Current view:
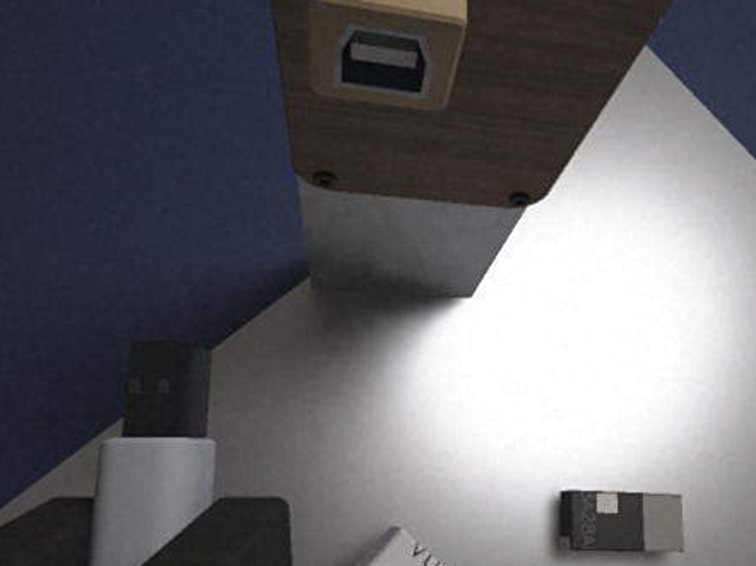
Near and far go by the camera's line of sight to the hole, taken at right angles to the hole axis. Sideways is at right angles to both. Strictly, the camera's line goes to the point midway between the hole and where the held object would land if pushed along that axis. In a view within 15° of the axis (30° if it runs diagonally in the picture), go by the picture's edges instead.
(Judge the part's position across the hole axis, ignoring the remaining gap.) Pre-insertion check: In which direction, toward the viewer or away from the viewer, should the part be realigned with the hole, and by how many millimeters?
Toward the viewer, 35 mm
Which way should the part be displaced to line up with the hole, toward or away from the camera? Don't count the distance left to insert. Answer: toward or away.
toward
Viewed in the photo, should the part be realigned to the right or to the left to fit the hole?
Right
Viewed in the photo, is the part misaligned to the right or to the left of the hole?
Left
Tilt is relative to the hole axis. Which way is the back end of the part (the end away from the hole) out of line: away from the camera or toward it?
Away from the camera
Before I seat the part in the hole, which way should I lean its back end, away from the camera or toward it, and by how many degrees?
Toward the camera, by 5 degrees.
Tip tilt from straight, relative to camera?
5° toward the camera.
